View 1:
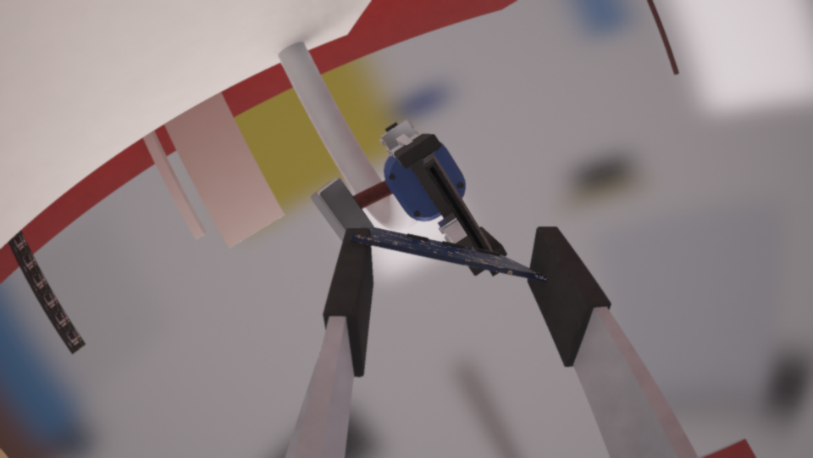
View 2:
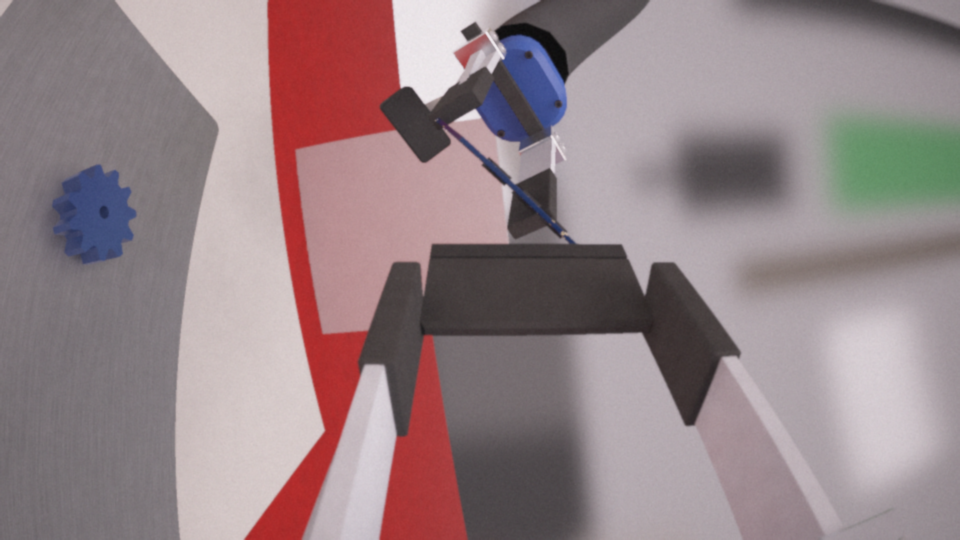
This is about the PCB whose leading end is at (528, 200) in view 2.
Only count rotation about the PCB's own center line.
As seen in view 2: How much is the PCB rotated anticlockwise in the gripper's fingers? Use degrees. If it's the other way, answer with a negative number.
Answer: 13
